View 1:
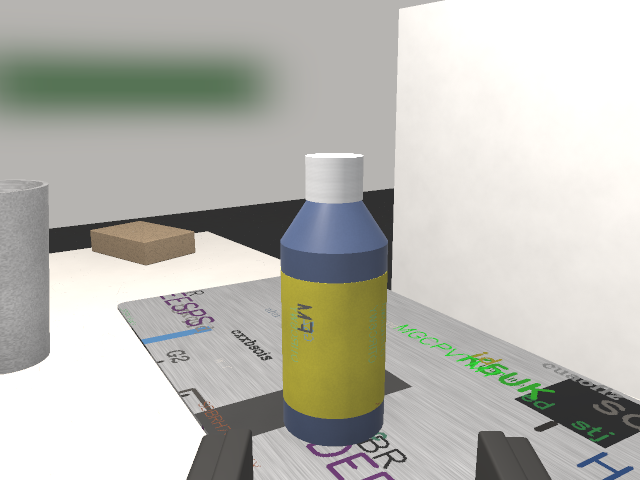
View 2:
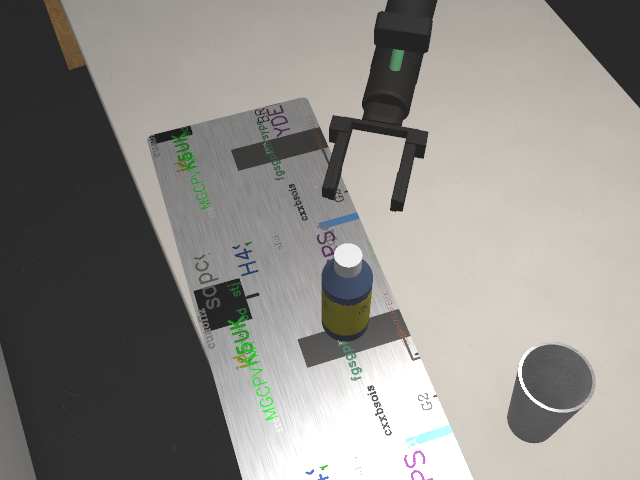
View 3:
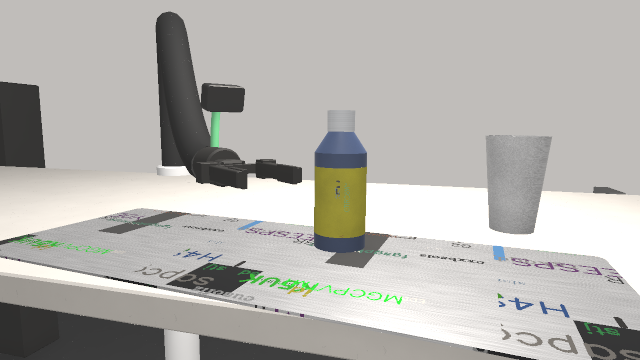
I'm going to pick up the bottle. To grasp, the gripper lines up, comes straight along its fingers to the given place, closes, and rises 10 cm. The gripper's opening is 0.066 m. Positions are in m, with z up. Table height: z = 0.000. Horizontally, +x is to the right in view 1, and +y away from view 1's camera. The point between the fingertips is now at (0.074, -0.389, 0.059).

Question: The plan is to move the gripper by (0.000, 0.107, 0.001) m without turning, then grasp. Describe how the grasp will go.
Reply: A finger catches its edge, and pushes it aside.

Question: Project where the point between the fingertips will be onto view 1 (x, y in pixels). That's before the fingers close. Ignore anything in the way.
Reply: (347, 327)

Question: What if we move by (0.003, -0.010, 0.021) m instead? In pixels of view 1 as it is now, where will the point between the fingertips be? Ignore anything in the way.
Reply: (378, 416)

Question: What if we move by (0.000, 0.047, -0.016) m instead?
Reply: (354, 427)

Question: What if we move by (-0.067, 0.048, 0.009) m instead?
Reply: (176, 365)

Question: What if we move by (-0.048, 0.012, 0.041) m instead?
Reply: (204, 320)

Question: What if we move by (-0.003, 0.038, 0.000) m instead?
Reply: (347, 400)

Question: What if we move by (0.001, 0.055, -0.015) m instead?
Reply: (356, 412)

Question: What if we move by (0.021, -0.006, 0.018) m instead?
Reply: (442, 419)
